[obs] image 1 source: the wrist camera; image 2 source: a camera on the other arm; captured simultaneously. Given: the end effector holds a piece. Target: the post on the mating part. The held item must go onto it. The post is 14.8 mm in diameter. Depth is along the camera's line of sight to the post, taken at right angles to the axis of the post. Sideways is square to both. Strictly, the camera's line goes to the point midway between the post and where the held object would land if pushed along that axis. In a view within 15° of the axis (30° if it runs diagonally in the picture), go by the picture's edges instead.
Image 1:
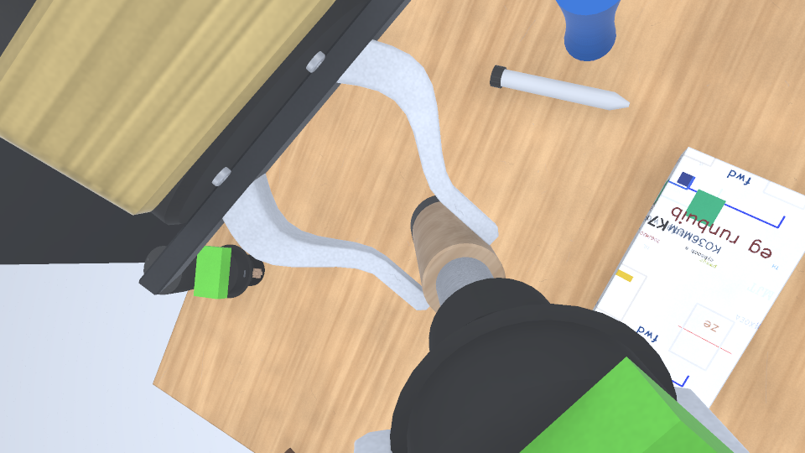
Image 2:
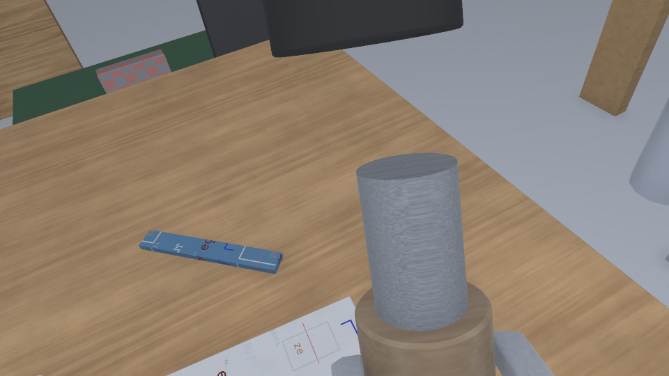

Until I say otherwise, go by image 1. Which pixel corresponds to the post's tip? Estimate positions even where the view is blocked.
(480, 326)
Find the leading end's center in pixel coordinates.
(493, 337)
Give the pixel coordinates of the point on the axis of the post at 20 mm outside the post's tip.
(500, 378)
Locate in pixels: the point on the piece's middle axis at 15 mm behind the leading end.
(513, 385)
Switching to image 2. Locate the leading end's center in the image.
(365, 43)
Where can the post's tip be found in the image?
(405, 165)
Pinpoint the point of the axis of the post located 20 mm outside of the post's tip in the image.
(390, 22)
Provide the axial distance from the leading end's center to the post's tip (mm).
17.7
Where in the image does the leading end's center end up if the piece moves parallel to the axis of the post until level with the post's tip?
(382, 178)
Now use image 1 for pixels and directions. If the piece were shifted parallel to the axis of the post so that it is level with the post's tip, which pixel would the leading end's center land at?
(476, 297)
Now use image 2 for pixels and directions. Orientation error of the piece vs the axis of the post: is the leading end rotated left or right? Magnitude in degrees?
0 degrees
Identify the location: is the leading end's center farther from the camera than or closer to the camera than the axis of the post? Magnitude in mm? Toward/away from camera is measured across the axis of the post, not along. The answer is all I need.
6.1 mm closer
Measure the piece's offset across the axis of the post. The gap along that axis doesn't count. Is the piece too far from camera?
No
